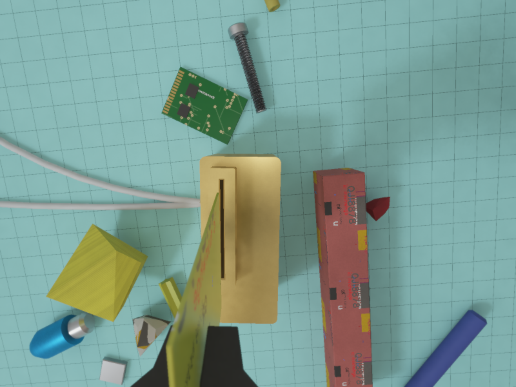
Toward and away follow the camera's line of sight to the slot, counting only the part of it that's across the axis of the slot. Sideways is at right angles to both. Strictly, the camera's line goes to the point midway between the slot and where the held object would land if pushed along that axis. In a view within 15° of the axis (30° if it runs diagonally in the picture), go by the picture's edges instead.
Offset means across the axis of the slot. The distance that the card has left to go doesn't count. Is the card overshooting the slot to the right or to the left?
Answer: right

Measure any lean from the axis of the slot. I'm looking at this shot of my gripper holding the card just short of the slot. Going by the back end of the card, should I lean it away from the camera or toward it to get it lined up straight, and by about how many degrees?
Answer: Toward the camera, 5°

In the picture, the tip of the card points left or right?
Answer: left

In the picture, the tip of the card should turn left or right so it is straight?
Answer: right

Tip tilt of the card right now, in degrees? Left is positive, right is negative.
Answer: +5°
